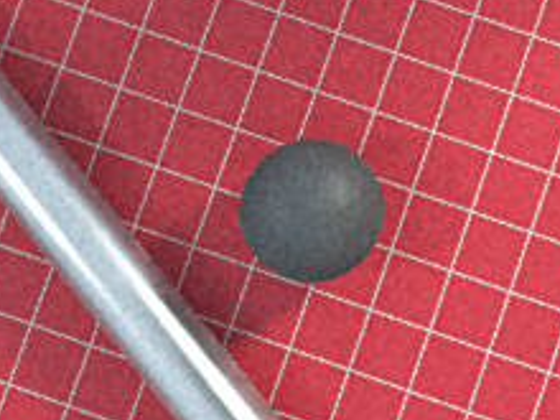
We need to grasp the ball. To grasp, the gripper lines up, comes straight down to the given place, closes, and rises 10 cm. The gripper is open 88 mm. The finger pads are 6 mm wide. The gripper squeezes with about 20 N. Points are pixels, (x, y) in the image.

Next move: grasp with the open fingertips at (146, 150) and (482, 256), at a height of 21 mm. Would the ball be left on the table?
No
